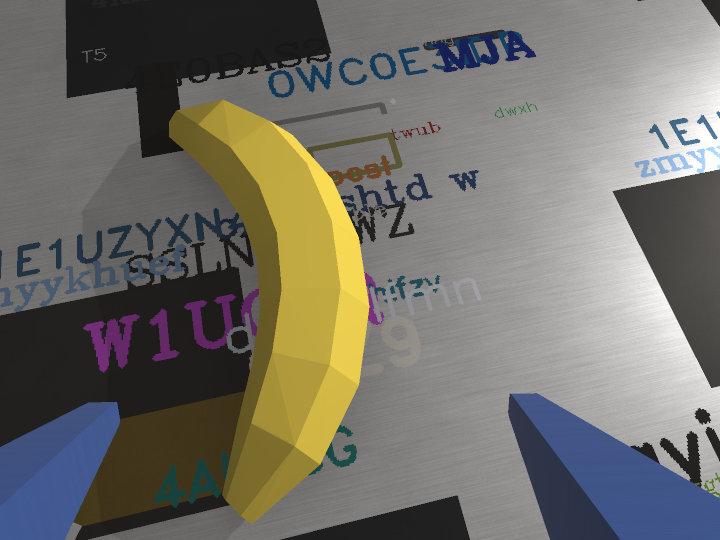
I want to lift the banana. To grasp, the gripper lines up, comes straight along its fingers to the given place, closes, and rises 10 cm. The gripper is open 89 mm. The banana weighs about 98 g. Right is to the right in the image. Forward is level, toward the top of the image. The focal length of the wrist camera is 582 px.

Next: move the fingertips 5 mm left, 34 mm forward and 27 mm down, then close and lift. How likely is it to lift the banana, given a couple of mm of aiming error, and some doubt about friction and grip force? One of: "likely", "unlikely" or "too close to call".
too close to call

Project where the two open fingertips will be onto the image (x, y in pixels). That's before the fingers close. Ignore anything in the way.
[156, 314] and [457, 308]

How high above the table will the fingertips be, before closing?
30 mm
